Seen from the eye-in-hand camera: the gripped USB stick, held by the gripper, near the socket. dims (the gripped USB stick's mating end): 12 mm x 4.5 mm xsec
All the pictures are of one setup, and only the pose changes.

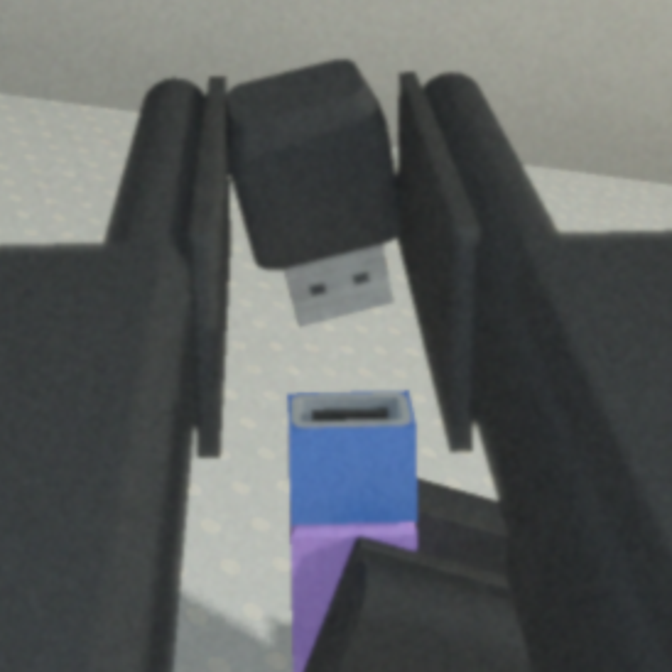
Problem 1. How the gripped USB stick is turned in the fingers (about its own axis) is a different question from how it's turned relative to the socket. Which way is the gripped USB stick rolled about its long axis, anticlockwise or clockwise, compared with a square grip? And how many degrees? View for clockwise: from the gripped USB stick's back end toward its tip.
8° anticlockwise

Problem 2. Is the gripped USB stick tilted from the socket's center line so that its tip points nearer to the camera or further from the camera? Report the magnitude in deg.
21° further

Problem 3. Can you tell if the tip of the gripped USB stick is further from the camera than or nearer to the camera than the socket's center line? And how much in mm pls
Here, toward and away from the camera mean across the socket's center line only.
2 mm further

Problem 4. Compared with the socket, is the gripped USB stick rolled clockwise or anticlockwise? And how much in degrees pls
6° anticlockwise

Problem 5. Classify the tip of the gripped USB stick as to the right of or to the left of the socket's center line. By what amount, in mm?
1 mm left

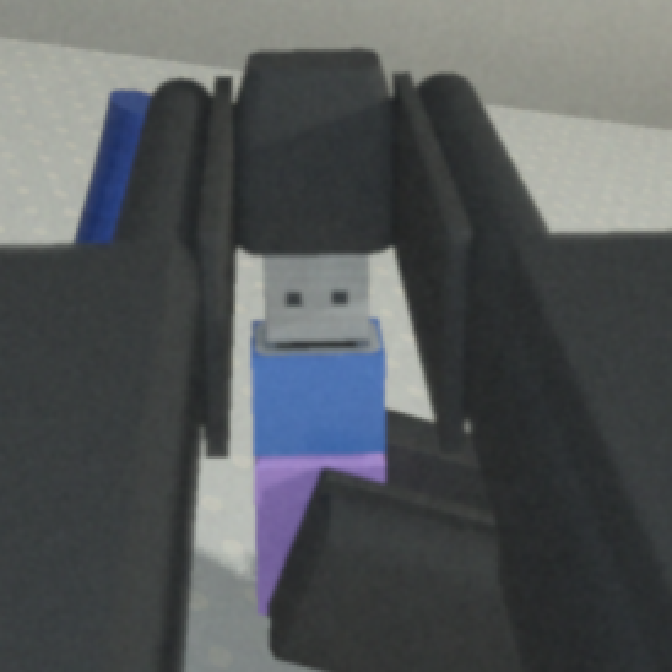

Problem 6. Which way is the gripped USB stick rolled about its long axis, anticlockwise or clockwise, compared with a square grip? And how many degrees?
0°

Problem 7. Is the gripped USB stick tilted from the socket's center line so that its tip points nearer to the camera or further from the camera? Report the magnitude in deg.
0°

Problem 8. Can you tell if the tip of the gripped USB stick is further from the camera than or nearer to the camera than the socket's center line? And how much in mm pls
0 mm

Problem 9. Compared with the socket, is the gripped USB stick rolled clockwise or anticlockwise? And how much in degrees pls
0°

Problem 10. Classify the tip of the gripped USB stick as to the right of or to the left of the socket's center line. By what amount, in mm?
0 mm

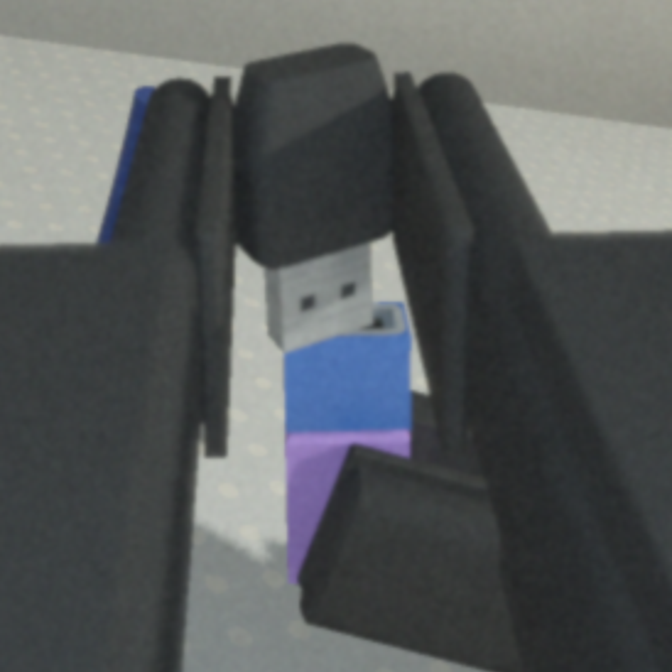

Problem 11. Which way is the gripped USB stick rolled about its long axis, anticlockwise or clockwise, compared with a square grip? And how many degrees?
26° anticlockwise

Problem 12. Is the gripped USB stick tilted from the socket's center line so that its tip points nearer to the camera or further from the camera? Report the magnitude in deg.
2° further

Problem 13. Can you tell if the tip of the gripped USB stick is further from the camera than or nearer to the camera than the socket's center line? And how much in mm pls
7 mm nearer

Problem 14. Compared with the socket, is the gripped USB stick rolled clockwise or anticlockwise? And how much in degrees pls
26° anticlockwise

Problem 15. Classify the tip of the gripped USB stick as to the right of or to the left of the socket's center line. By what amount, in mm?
3 mm left

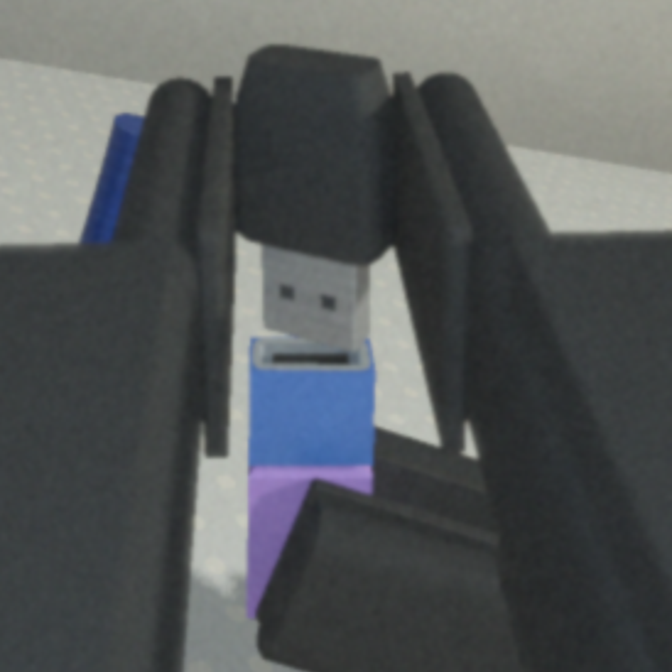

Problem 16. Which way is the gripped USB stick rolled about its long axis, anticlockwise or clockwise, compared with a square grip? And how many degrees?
28° clockwise

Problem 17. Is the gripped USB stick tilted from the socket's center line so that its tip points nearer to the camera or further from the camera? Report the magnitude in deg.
1° further

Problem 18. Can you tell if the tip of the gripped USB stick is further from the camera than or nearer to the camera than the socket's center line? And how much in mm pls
7 mm nearer

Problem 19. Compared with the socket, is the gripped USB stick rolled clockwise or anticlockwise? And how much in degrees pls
28° clockwise

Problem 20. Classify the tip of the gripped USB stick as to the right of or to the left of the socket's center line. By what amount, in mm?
1 mm right

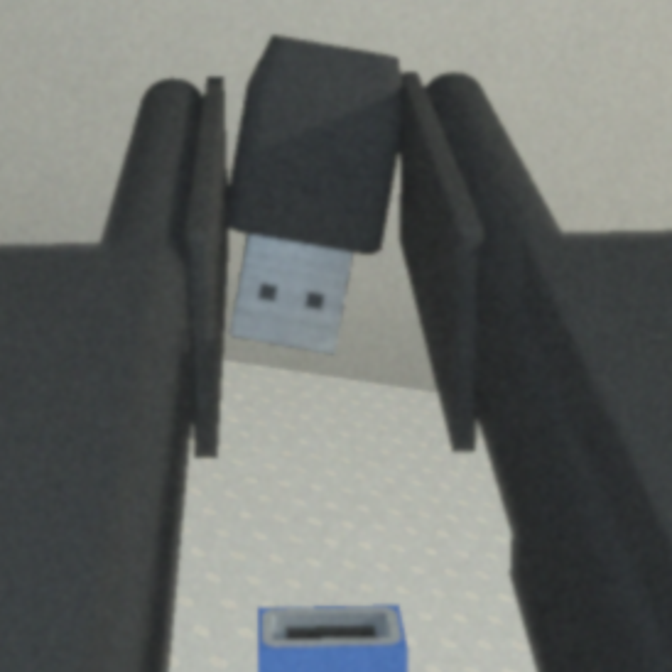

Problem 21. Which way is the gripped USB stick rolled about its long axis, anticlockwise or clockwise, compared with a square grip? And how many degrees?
0°

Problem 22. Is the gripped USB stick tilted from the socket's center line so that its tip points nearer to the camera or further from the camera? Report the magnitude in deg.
0°

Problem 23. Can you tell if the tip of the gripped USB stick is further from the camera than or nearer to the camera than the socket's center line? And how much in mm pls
8 mm further

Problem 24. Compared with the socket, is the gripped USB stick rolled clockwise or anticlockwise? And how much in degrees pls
0°

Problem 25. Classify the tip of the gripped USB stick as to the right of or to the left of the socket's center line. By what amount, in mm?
5 mm left

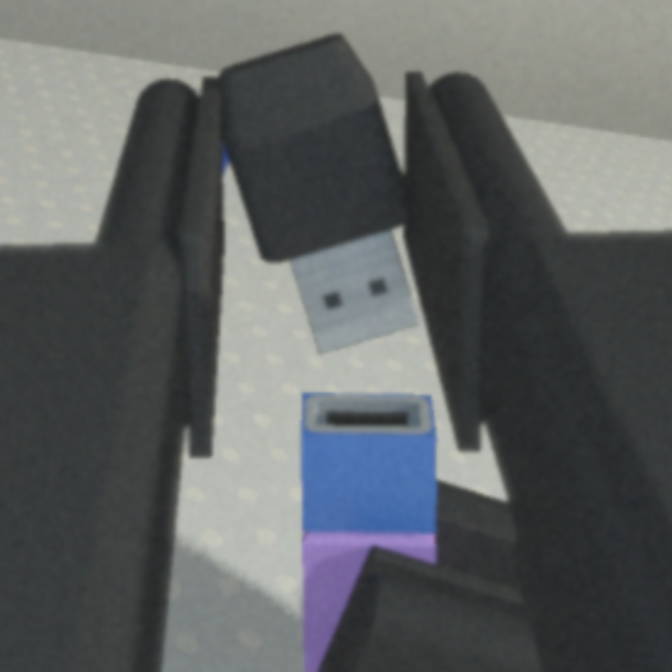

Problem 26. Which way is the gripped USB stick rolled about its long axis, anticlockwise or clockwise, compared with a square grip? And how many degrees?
1° clockwise

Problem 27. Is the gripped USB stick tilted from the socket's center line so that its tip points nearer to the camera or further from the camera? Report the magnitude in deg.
8° nearer

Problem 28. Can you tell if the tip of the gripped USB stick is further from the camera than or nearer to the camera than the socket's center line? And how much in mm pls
0 mm

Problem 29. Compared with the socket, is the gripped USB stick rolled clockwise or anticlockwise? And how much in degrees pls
4° anticlockwise

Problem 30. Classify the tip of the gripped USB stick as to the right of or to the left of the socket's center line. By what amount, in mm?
0 mm

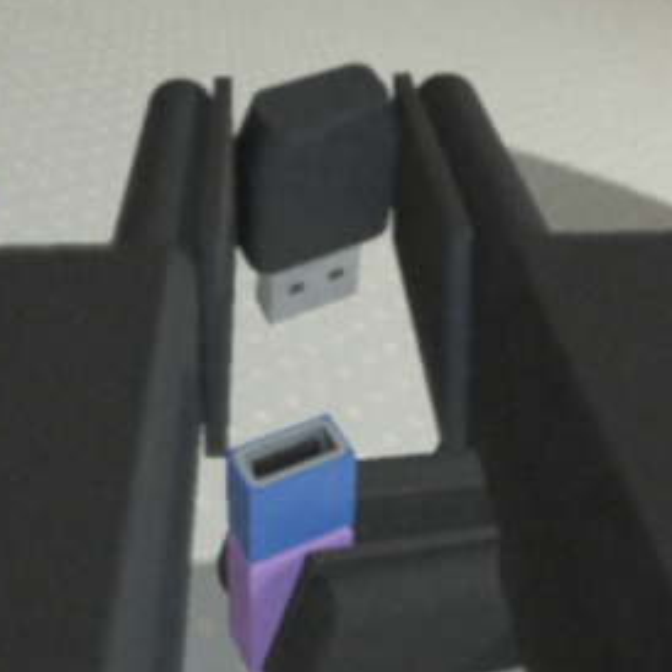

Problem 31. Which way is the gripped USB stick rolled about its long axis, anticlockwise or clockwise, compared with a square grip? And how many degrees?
24° anticlockwise

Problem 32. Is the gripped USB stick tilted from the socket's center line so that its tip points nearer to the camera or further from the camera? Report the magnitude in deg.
12° further

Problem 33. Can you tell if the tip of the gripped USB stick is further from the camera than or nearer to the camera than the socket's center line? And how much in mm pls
1 mm further

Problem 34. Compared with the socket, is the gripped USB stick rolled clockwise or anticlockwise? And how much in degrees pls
0°

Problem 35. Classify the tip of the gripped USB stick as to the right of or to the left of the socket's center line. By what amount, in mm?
2 mm right
